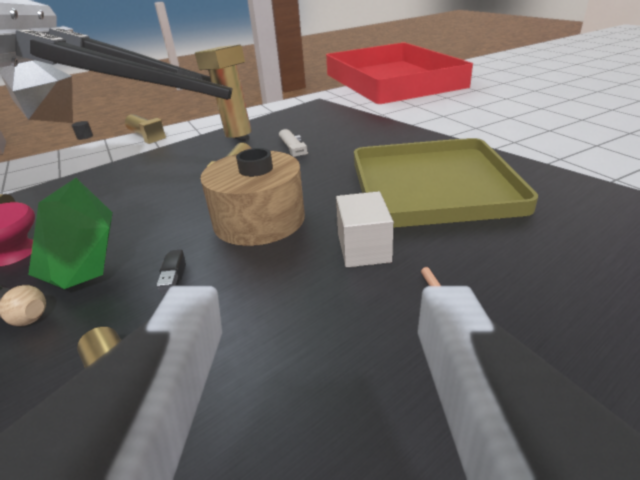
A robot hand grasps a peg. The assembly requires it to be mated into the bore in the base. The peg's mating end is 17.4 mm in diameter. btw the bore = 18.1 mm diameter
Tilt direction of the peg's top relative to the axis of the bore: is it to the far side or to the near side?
Far side
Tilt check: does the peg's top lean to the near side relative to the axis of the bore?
No
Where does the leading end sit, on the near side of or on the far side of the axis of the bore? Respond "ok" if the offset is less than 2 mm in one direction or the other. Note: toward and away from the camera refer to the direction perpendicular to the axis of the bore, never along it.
Far side
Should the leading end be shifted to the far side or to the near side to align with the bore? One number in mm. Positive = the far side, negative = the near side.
-14.9
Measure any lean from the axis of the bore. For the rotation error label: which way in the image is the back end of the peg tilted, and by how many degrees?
Left, 3°
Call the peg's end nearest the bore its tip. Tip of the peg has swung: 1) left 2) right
2
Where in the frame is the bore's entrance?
[253, 154]
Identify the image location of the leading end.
[238, 133]
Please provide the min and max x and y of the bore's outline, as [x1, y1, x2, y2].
[239, 149, 267, 160]
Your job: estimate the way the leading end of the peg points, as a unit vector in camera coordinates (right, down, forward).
[0.15, 0.87, 0.48]
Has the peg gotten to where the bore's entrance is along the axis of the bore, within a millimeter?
No
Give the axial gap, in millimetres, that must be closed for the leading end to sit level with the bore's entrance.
9.8 mm
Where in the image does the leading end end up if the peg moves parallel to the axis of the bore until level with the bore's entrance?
[241, 147]
